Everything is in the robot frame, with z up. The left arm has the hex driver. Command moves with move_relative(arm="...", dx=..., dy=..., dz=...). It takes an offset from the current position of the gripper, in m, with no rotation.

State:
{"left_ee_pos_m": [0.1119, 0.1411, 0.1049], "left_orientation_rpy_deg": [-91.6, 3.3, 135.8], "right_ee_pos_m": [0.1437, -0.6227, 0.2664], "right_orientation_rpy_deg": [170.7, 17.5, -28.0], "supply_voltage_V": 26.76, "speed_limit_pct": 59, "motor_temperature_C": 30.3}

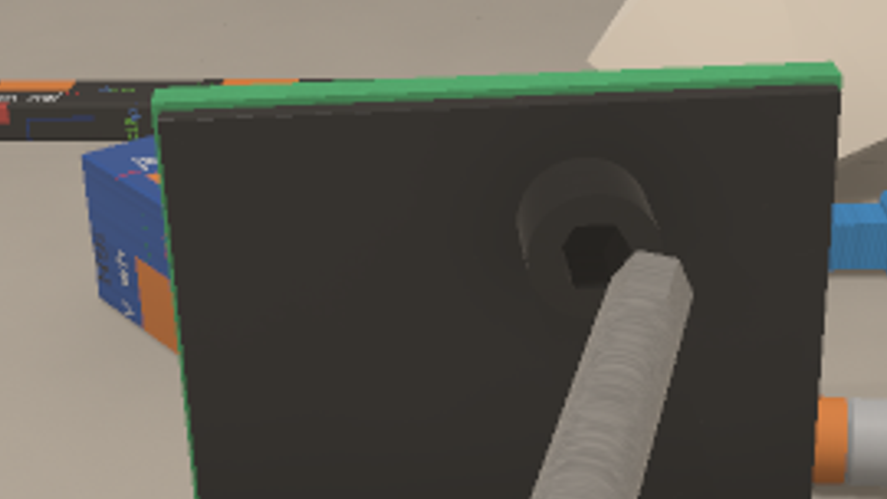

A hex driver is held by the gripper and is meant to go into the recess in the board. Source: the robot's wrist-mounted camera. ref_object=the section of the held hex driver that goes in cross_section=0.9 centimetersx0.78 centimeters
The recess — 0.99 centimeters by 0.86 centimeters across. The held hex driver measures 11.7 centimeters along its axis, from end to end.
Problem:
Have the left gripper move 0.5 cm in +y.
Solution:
move_relative(arm="left", dx=0.0000, dy=0.0050, dz=0.0000)
